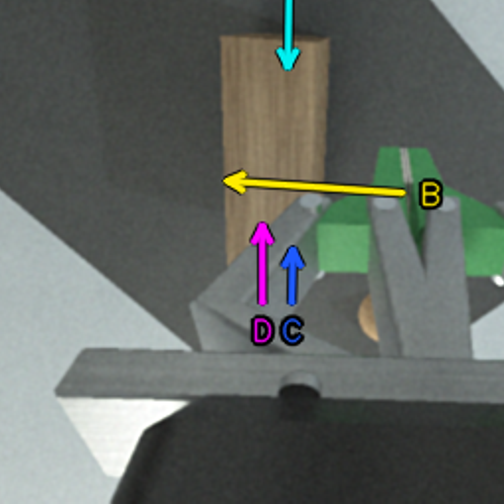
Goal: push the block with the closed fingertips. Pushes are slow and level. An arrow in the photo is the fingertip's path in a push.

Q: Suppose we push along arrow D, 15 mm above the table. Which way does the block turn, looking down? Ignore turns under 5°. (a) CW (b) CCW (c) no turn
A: c
